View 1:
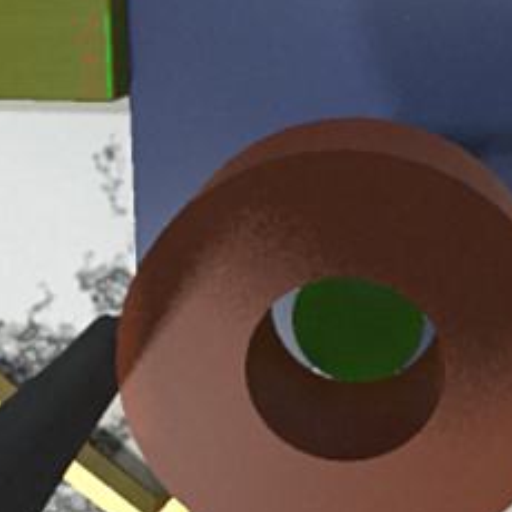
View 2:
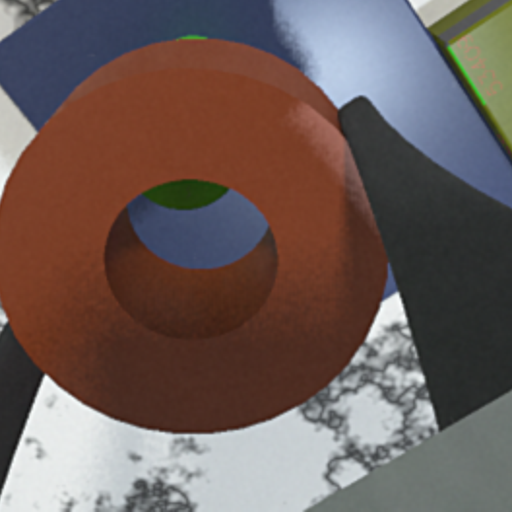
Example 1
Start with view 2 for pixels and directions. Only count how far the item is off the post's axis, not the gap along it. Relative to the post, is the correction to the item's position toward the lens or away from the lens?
Toward the lens
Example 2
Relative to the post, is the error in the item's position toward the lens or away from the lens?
Away from the lens
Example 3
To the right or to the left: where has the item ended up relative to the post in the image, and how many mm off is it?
To the right, 3.1 mm
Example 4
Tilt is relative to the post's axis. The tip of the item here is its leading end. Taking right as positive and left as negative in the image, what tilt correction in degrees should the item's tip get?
-2°
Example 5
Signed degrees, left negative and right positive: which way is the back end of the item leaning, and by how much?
-2°
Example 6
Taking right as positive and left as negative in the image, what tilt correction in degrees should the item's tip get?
-2°
